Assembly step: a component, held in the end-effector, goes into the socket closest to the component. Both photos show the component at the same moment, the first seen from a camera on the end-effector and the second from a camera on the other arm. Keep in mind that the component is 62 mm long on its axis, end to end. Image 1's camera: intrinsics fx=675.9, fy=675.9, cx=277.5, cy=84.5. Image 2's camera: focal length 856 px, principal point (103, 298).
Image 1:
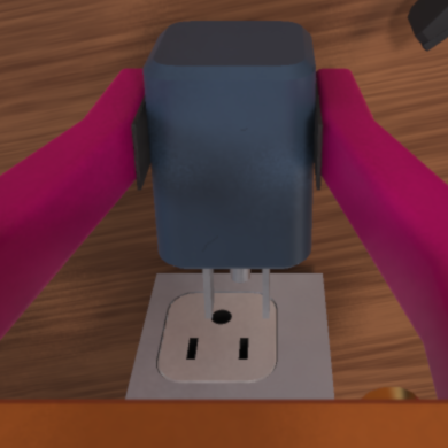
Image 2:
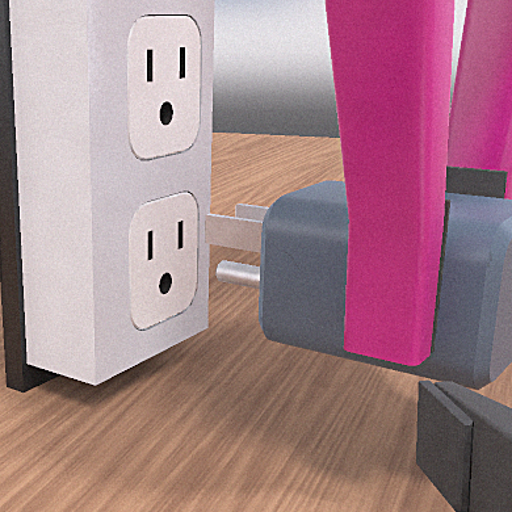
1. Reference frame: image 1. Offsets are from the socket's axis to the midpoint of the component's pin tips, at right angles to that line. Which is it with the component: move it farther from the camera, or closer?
Move it farther from the camera, 8 mm.

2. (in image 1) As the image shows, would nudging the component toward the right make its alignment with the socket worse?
Yes
